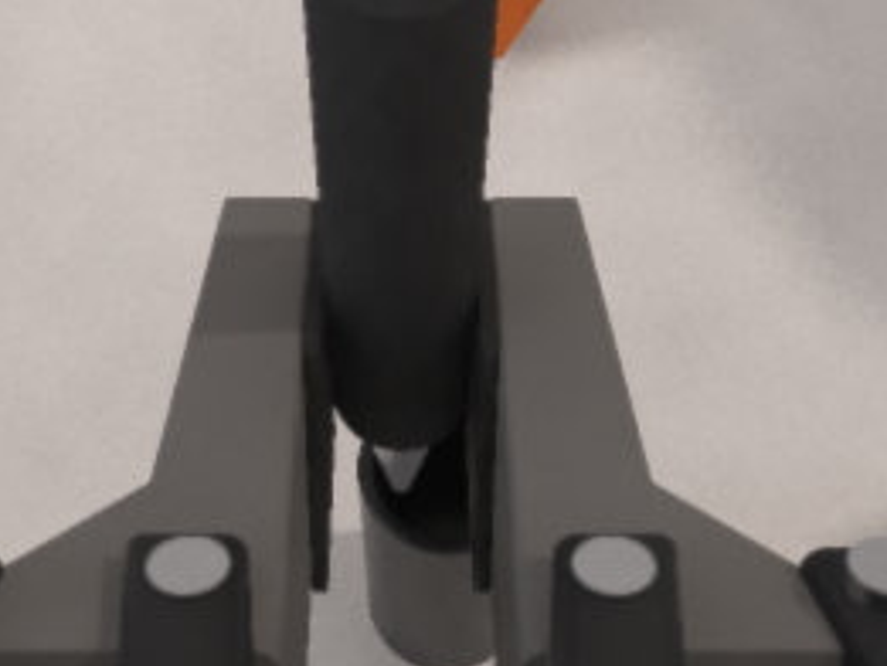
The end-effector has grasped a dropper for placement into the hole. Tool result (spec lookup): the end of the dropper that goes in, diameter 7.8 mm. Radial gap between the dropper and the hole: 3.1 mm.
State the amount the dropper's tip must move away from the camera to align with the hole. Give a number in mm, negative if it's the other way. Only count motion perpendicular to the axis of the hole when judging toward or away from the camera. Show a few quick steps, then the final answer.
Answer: Tip at [401, 483], hole at [449, 465]
Gap along the axis ≈ 0.2 mm
Pushed straight in, it lands at [401, 484]
Its miss has a component of 19.0 px nearer to the camera
Scale that way ≈ 10.47 px/mm
Offset = 19.0 / 10.47 = 1.8 mm
=> 1.8
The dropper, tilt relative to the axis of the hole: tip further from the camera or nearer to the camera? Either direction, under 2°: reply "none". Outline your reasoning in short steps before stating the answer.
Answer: If it were straight, the dropper would be seen about 22° from end-on
It's seen about 23° from end-on
Its top leans 23 - 22 = 1° further from the camera, so its tip points nearer to the camera
=> none
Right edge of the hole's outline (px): [528, 465]
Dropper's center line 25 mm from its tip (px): [401, 353]
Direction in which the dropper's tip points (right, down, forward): [0.00, 0.48, 0.88]
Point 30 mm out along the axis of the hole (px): [454, 308]
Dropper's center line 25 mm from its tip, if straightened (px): [397, 359]
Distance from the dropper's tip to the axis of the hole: 4.7 mm
